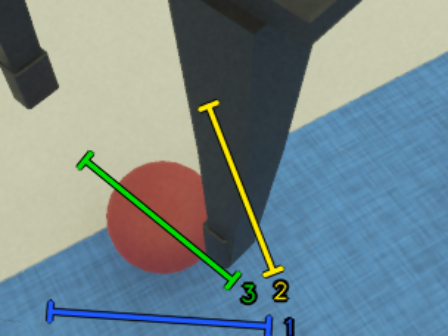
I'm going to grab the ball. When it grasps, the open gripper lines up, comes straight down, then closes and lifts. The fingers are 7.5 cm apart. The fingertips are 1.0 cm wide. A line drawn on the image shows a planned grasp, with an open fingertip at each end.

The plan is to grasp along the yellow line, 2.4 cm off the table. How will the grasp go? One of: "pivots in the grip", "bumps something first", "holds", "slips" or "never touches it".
never touches it
